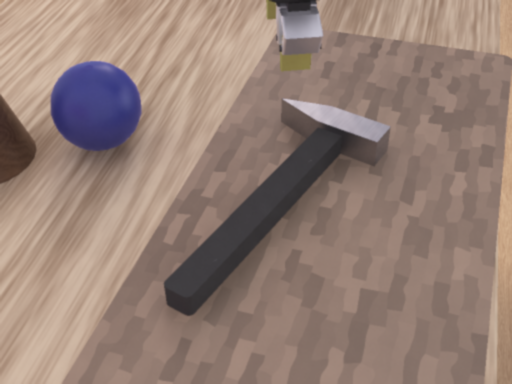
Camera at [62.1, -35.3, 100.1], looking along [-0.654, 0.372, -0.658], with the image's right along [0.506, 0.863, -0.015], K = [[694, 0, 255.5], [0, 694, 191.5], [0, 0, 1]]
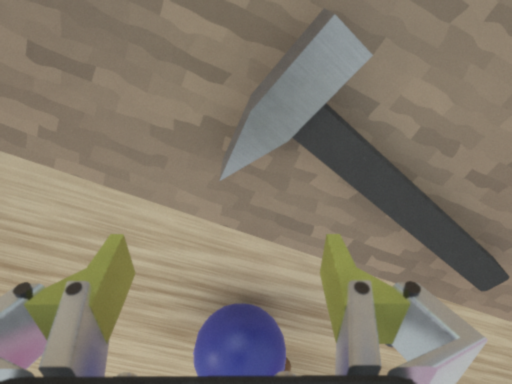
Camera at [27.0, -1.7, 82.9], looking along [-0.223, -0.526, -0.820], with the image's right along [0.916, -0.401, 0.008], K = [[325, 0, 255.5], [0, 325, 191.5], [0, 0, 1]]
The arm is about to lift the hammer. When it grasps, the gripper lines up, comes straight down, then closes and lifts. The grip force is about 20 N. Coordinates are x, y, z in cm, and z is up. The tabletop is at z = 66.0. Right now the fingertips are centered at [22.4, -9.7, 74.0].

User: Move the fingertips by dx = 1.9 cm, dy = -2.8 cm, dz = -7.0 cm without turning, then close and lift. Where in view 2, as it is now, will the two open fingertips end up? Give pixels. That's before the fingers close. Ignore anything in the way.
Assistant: [222, 189] and [346, 189]

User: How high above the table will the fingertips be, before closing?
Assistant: 1.0 cm

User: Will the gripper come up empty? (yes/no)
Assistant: yes
